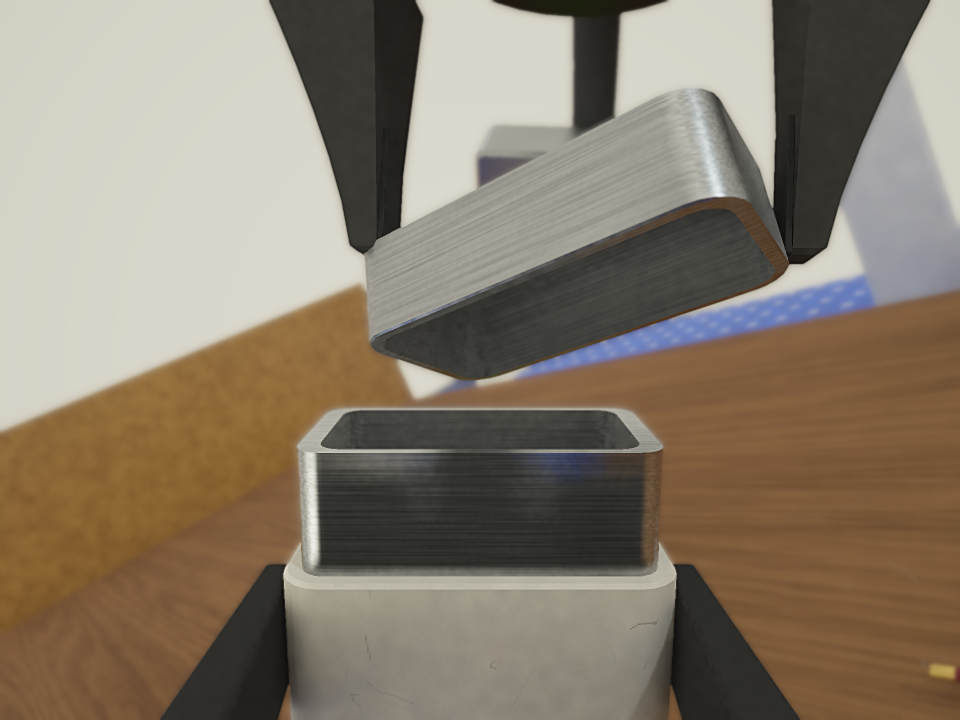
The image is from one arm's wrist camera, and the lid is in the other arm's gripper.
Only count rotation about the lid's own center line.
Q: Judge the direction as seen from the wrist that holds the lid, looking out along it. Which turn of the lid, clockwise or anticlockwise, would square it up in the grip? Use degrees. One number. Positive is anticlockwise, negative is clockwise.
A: 25
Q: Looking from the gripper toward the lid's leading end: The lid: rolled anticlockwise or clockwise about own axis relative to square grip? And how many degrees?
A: clockwise, 25 degrees
